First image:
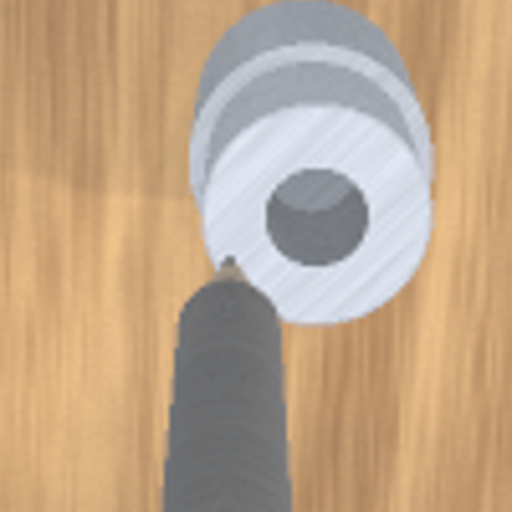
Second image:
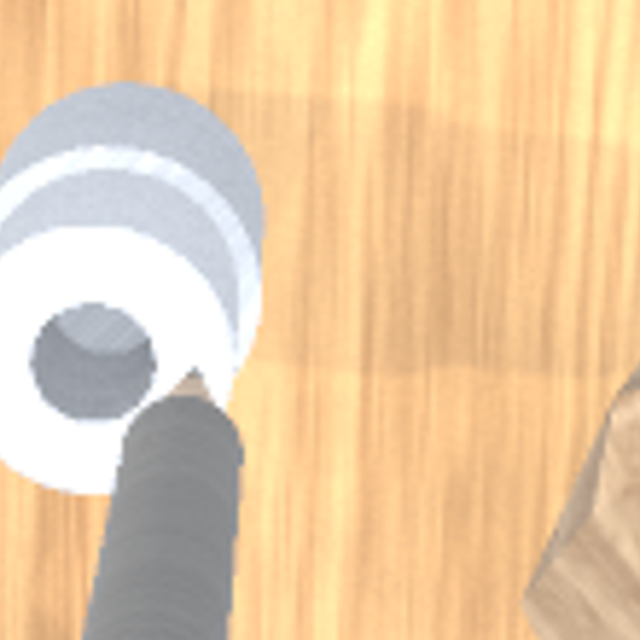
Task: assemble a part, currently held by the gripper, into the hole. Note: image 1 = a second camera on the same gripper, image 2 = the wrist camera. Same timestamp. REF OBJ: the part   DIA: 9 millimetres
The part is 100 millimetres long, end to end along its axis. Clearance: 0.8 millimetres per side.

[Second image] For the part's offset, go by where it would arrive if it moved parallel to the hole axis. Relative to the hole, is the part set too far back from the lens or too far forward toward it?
Too far forward toward the lens, 3.4 mm.

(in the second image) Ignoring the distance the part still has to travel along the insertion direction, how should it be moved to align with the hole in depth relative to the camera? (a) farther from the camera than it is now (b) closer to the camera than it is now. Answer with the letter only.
a

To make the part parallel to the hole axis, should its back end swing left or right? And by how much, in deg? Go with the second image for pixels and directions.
0 deg

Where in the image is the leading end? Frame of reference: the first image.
[229, 260]

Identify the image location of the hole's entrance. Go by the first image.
[317, 217]

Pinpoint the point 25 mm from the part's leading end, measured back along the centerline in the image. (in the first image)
[228, 348]

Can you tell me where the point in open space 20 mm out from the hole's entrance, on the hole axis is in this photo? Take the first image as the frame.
[323, 279]

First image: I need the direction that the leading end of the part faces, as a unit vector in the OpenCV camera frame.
[-0.01, -0.17, 0.99]

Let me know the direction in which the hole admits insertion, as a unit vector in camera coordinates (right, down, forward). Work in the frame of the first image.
[0.00, -0.17, 0.99]

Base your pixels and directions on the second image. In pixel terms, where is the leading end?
[194, 372]

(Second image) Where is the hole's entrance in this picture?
[93, 363]

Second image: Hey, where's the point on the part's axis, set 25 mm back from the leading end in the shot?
[179, 476]

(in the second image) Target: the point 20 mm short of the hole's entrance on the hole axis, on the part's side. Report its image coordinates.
[75, 439]

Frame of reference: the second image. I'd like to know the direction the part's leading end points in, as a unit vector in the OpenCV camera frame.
[0.01, -0.27, 0.96]

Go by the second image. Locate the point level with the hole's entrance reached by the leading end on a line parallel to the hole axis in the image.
[197, 342]

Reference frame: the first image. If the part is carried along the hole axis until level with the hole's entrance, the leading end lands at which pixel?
[230, 235]

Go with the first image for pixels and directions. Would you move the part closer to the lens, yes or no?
Yes

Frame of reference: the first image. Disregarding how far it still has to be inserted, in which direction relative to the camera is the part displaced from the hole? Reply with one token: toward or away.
away
